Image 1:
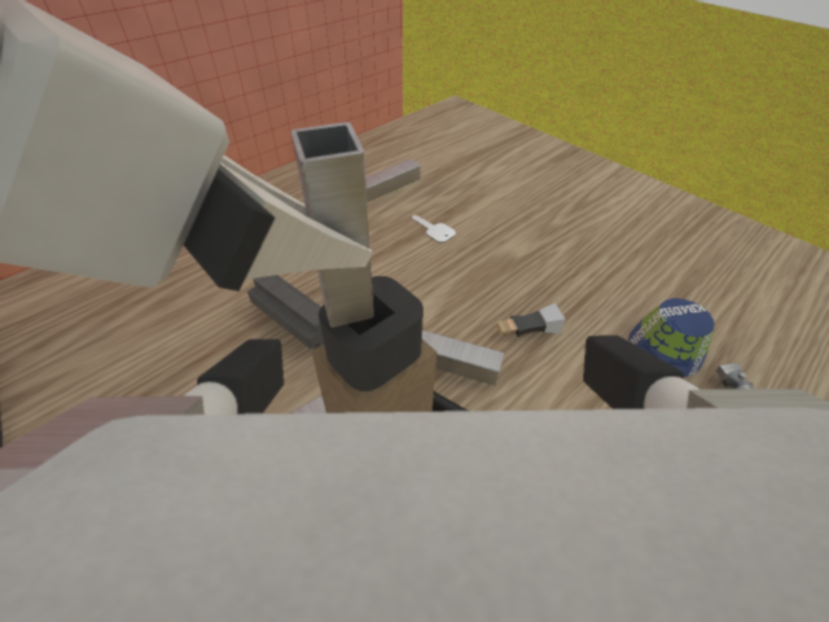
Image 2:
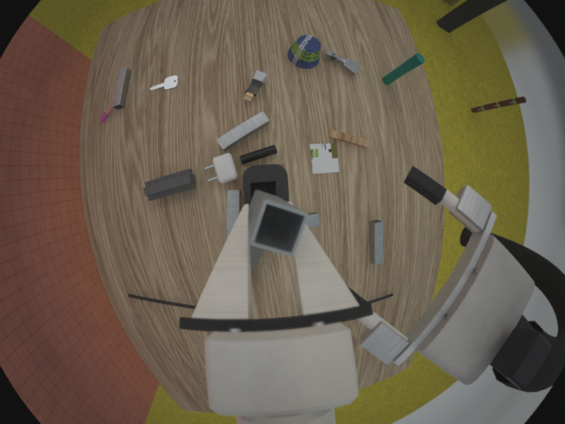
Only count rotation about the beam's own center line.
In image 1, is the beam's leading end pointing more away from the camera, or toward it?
Away
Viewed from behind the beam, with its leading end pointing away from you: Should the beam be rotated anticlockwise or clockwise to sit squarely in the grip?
Anticlockwise
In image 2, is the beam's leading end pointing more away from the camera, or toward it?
Away
